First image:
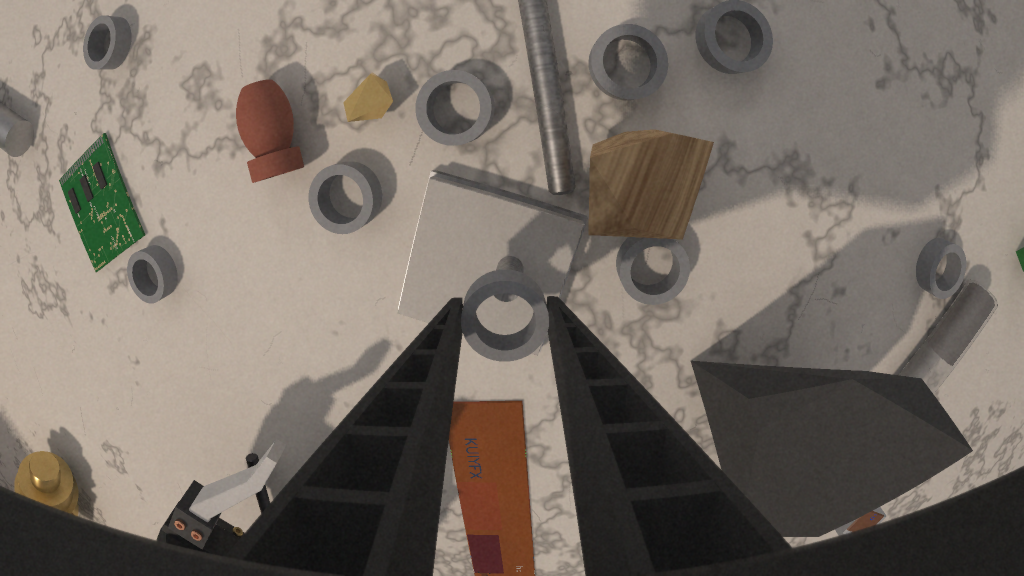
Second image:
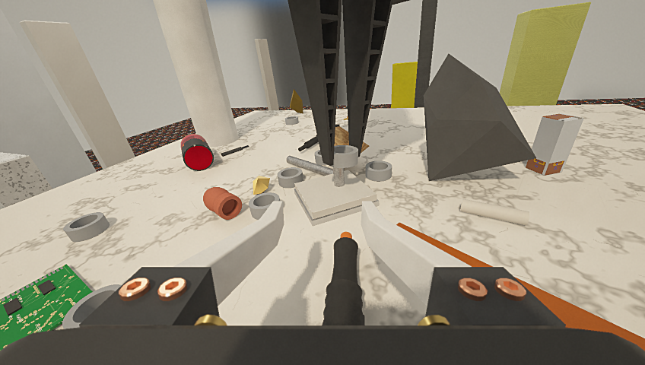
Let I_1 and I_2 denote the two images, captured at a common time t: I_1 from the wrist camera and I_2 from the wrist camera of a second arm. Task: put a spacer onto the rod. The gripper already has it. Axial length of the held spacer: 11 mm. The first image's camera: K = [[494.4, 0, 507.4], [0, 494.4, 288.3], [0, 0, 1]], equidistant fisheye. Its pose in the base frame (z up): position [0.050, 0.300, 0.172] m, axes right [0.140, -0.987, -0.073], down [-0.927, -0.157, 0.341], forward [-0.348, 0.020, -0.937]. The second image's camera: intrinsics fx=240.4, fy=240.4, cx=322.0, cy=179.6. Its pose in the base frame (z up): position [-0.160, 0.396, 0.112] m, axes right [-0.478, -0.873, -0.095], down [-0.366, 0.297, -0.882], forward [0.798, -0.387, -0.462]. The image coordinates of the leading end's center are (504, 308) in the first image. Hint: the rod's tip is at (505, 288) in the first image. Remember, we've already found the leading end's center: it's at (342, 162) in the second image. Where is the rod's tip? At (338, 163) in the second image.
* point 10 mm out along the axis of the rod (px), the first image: (503, 299)
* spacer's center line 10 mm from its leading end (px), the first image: (504, 321)
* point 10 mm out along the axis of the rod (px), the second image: (337, 152)
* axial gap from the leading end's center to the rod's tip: 2.9 mm
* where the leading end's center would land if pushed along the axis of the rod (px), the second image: (342, 165)
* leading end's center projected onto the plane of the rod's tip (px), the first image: (505, 304)
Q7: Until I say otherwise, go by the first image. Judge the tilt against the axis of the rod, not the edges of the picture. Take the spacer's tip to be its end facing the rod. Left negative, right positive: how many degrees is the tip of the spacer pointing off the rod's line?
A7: -5°
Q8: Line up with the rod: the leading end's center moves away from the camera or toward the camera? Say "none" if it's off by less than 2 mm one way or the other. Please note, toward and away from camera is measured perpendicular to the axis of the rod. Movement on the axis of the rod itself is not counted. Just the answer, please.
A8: toward
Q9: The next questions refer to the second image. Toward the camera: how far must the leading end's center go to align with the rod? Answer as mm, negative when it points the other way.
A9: -4.4
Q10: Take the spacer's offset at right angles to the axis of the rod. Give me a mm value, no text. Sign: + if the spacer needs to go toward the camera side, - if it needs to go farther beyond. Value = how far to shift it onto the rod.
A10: -4.4
